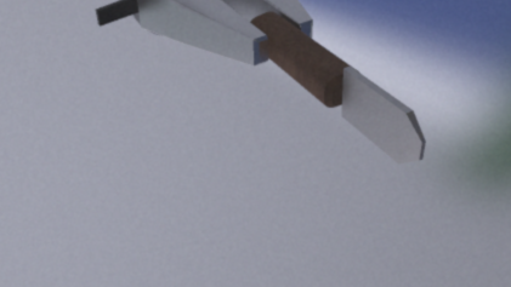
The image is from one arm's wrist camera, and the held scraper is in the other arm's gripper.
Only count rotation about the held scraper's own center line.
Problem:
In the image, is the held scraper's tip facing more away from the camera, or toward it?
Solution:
toward
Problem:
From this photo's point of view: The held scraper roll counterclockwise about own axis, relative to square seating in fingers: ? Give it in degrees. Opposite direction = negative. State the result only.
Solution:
5
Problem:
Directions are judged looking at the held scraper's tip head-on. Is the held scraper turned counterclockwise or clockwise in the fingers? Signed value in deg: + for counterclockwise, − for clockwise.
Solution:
5
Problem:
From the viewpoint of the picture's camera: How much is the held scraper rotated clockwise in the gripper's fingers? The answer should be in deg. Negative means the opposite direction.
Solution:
-5
